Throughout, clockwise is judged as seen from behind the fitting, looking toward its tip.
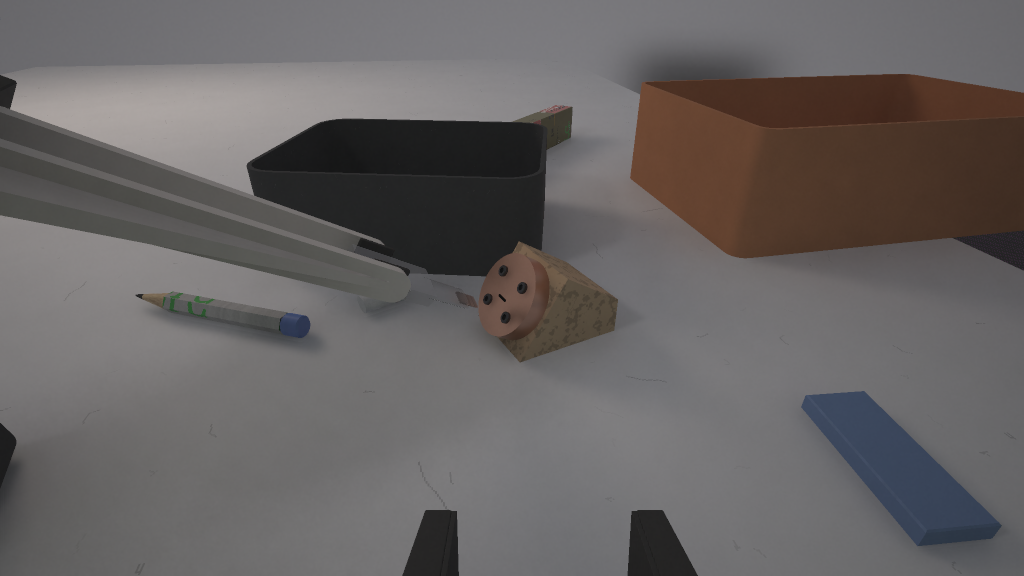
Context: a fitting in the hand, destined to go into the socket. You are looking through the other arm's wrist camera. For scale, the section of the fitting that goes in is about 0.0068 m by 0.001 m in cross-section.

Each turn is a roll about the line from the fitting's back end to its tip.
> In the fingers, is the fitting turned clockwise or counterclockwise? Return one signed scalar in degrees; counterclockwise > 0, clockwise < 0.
-19
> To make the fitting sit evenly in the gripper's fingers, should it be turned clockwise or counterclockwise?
Counterclockwise
